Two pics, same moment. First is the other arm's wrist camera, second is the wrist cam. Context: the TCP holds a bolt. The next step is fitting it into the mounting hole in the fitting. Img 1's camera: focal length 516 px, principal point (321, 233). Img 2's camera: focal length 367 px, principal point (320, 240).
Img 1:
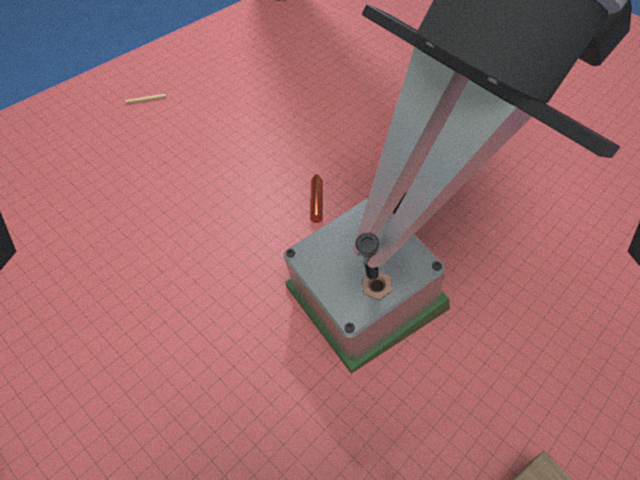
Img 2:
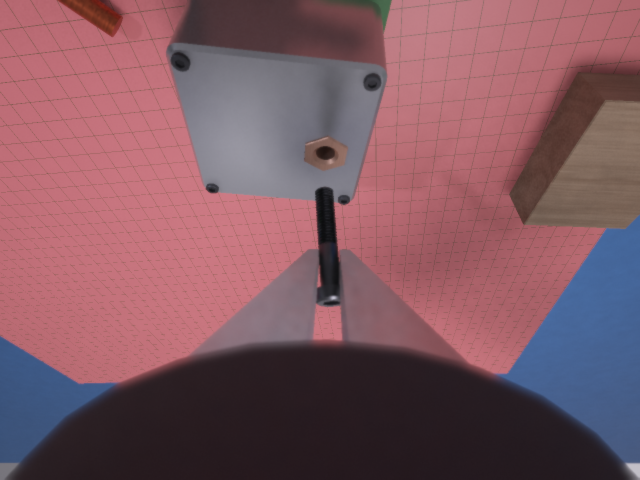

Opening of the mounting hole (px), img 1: (377, 284)
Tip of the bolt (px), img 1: (372, 274)
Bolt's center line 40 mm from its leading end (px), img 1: (368, 248)
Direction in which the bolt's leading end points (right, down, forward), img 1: [0.15, 0.41, 0.90]
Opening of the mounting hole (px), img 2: (325, 155)
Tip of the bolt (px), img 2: (324, 191)
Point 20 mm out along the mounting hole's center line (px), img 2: (324, 191)
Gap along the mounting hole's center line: 18 mm
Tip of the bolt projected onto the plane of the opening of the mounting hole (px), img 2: (325, 160)
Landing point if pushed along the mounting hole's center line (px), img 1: (373, 287)
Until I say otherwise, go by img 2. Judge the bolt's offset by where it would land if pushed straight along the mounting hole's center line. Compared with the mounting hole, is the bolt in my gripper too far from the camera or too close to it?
It's too far from the camera.
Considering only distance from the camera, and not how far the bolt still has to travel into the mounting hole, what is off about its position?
It is too far from the camera
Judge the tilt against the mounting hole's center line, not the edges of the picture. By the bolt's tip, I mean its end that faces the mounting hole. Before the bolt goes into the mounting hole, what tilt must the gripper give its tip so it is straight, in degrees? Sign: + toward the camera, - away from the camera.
-7°
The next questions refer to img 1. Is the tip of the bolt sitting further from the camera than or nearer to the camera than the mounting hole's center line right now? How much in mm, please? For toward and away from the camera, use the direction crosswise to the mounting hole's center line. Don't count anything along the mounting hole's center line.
Nearer, 2 mm
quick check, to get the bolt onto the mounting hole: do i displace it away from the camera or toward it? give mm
away from the camera, 2 mm
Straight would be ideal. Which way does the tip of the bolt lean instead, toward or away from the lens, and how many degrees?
Away from the lens, 8°
